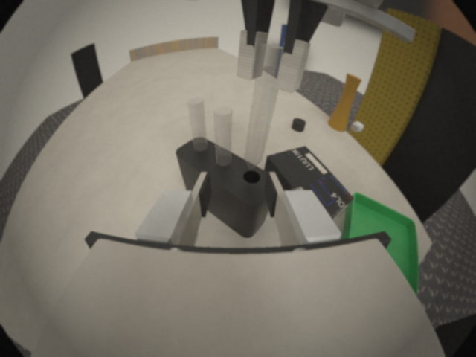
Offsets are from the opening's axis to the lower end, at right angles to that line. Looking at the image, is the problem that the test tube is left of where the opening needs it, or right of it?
It's left of it.

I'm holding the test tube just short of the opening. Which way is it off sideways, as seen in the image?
Left.

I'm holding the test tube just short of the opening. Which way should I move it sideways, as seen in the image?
Right.

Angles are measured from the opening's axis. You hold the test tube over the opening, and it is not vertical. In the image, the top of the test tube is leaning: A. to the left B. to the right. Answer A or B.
B

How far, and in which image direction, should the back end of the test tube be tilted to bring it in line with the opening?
2.7° to the left
